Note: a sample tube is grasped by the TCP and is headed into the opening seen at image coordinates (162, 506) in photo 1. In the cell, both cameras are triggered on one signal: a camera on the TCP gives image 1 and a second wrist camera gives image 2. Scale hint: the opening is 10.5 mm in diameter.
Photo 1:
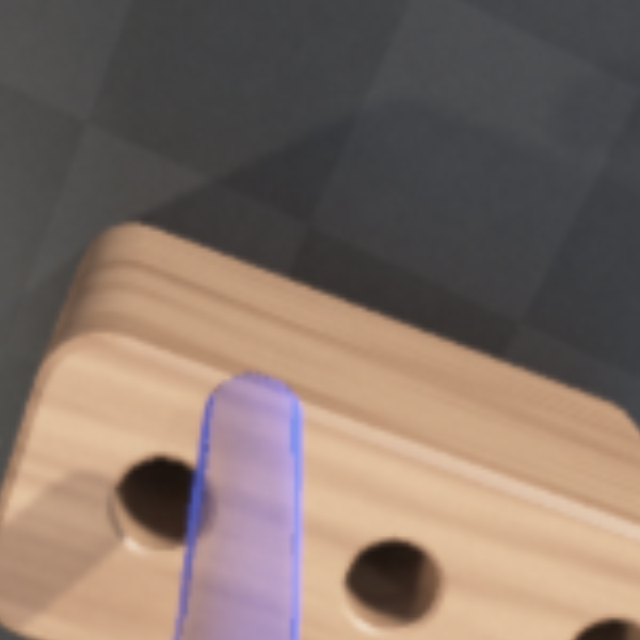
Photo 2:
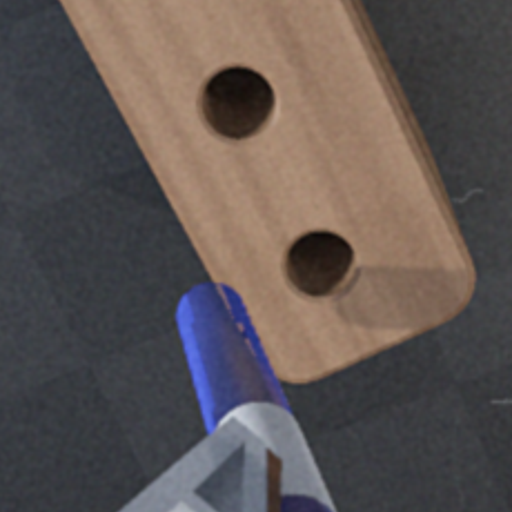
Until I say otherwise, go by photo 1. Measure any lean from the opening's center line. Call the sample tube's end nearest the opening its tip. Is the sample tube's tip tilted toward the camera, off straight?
Yes.
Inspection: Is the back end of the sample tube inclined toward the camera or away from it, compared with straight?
The back end is inclined 8.7° away from the camera.
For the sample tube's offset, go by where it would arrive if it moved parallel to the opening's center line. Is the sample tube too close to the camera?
Yes.
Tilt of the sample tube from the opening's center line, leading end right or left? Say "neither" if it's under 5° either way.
neither
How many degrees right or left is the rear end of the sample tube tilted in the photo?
2.2° left.
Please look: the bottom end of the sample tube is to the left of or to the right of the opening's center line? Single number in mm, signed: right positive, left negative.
9
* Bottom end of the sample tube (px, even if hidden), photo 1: [252, 417]
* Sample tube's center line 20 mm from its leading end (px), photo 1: [245, 516]
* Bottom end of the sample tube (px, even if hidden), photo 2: [211, 313]
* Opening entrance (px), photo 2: [321, 265]
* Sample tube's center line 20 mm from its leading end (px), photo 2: [227, 359]
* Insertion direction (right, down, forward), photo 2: [-0.03, -0.40, 0.92]
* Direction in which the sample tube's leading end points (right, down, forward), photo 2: [-0.17, -0.32, 0.93]
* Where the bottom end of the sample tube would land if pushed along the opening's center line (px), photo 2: [213, 284]
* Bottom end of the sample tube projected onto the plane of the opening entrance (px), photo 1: [251, 385]
